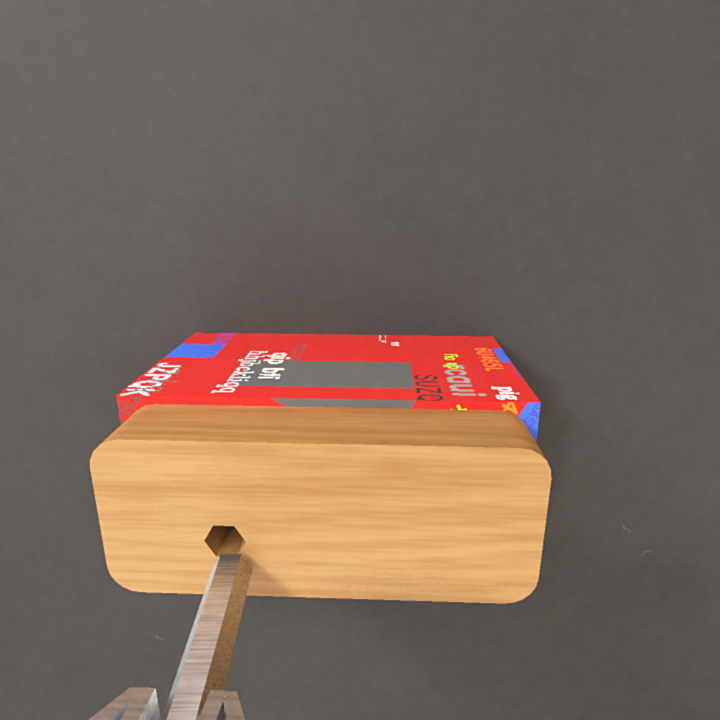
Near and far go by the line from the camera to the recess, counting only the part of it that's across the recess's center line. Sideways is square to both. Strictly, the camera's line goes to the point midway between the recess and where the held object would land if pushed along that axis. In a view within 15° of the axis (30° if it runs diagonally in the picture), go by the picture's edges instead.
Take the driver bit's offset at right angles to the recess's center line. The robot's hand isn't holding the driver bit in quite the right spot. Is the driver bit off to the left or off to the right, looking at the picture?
It's off to the right.

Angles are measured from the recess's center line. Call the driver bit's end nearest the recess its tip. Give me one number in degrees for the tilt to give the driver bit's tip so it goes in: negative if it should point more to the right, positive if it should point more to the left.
-4°

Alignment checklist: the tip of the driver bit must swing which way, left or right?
right

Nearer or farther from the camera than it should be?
farther

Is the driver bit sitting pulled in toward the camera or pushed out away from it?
Pushed out away from the camera, 4 mm.

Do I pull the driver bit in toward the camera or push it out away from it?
Pull it in toward the camera, 4 mm.
